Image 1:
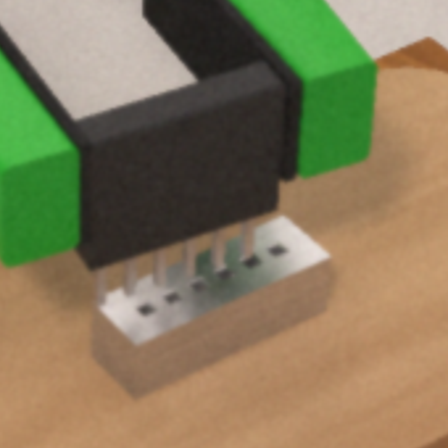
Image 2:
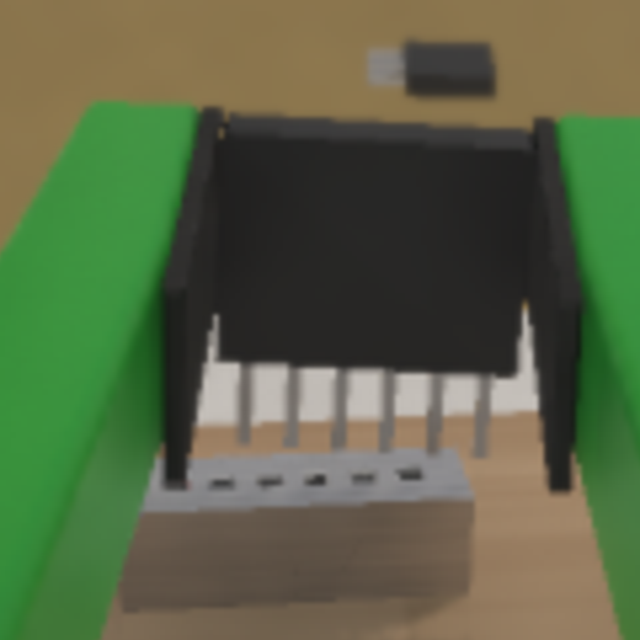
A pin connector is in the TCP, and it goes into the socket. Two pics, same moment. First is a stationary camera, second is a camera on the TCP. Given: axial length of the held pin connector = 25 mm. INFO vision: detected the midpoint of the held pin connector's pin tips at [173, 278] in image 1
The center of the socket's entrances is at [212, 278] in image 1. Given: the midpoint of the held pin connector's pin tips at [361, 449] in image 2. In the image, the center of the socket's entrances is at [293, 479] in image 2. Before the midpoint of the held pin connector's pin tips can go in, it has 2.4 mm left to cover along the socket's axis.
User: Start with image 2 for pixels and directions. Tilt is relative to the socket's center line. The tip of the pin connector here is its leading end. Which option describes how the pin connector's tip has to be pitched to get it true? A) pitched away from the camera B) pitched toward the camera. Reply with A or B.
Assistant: A

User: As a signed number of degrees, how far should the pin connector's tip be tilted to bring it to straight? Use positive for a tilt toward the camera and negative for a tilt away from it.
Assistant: -2°

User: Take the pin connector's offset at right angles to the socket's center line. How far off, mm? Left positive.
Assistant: -5.0 mm

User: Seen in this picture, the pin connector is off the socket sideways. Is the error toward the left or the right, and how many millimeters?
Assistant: Toward the right, 5.0 mm

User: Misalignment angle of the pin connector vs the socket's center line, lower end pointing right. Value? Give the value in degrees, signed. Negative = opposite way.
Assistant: -2

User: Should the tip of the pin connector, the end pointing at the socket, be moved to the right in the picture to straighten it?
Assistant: Yes

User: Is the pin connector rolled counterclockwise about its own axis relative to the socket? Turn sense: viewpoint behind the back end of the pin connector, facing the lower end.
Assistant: no

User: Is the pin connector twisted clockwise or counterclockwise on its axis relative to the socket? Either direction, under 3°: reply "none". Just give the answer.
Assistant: clockwise
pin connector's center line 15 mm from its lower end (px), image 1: [176, 174]
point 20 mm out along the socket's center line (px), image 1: [219, 133]
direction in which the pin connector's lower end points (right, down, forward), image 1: [0.06, 0.75, 0.66]
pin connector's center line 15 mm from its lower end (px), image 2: [372, 259]
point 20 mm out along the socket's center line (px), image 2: [297, 228]
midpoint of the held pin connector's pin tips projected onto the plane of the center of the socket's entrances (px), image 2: [360, 477]
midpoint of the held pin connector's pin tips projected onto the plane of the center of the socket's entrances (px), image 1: [173, 294]

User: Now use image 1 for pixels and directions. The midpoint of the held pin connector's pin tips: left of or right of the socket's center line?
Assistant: left

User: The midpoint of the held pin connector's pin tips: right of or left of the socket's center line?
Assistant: left

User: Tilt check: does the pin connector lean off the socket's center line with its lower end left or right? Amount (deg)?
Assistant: 0°
